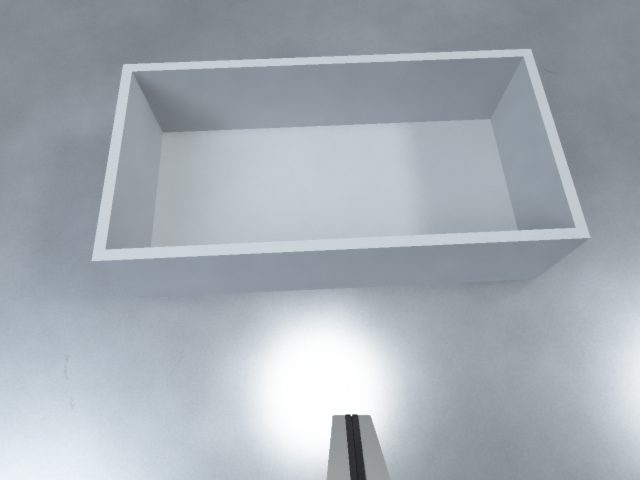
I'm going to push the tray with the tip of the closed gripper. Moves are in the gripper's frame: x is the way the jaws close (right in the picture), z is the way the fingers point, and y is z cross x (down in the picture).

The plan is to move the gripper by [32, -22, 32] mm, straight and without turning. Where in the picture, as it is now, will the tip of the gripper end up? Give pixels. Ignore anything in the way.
[433, 314]

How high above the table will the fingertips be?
17 mm

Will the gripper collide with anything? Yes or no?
No

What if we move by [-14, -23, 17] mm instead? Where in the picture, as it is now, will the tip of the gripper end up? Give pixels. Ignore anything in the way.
[308, 329]

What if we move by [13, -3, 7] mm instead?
[388, 399]

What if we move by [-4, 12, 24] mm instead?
[334, 404]

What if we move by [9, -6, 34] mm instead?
[368, 348]
